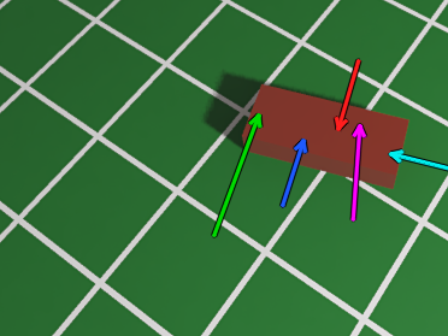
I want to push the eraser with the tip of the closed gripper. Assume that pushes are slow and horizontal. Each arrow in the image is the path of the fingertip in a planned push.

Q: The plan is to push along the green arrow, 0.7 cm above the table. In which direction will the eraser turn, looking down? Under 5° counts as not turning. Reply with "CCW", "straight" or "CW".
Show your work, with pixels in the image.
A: The push goes from (214, 235) to (258, 115).
In the image, it goes mostly up.
The center of mass is at (326, 135).
The push's line passes left of the center of mass.
Pushing up, left of the center of mass, turns it clockwise.
Answer: CW
